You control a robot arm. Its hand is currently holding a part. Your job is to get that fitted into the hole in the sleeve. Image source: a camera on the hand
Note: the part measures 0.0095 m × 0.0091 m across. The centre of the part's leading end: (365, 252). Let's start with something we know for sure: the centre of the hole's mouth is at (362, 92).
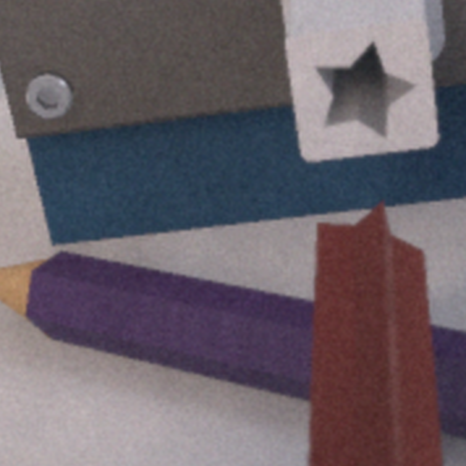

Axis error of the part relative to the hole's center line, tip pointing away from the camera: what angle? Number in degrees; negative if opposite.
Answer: 0.0
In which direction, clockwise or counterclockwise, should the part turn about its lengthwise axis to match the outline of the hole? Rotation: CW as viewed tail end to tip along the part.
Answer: Counterclockwise
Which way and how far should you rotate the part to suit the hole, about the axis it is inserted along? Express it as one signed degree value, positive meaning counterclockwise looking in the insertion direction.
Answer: +5.5°
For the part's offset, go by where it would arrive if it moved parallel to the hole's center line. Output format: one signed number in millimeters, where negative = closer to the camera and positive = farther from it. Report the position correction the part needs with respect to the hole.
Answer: -5.5
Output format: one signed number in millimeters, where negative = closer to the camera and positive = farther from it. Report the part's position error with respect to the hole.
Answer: 5.5
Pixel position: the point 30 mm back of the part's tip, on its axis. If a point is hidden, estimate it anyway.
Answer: (369, 447)
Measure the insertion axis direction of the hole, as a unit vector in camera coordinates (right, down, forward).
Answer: [0.05, -0.54, 0.84]
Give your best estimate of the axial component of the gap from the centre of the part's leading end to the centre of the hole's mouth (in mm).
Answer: 22.8 mm
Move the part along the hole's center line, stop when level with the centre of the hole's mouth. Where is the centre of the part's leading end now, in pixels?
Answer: (363, 145)
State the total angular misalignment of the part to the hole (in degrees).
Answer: 0.0 deg
